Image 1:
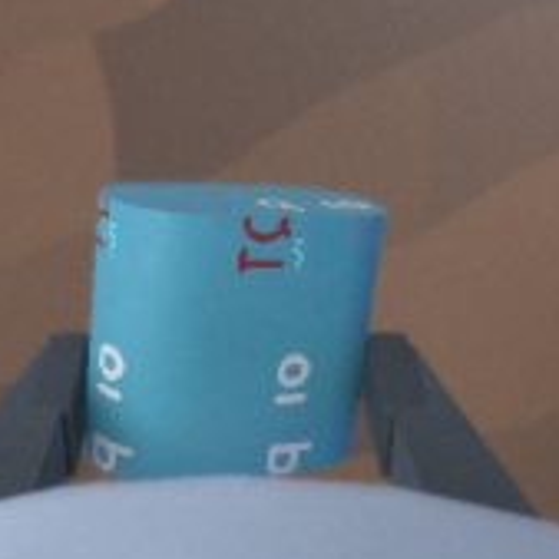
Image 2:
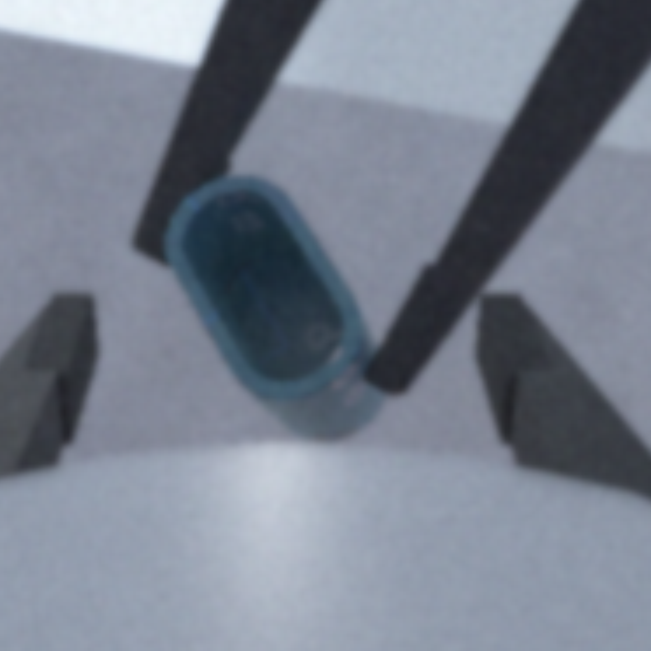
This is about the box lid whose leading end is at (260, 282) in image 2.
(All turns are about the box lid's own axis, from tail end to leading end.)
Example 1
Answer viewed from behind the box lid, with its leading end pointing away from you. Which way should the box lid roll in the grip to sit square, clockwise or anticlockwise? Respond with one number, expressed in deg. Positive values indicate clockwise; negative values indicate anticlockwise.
+28
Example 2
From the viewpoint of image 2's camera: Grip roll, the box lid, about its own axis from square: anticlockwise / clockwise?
Clockwise
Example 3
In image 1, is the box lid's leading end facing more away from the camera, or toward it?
Away
